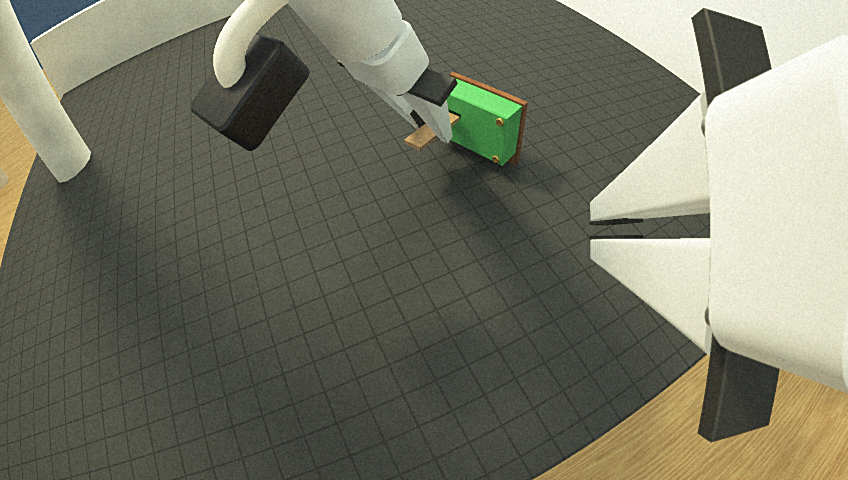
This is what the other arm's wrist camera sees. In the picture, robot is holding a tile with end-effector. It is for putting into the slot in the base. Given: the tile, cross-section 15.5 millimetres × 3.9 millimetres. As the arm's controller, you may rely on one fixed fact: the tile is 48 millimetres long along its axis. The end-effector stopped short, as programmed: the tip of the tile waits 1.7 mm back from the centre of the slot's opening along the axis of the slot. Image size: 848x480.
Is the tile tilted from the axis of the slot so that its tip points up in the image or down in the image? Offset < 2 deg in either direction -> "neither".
neither
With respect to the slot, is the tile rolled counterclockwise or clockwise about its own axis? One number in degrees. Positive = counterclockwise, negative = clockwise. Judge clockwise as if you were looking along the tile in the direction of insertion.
0
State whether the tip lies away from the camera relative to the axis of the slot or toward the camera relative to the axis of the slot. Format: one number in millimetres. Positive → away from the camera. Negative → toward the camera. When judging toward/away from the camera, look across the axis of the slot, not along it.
0
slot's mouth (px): (452, 113)
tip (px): (451, 115)
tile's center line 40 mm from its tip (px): (419, 139)
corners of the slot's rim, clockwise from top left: (443, 106), (461, 114), (461, 120), (443, 112)
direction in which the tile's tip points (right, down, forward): [0.64, -0.63, 0.44]
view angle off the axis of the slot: 50 deg
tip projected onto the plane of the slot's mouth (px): (452, 114)
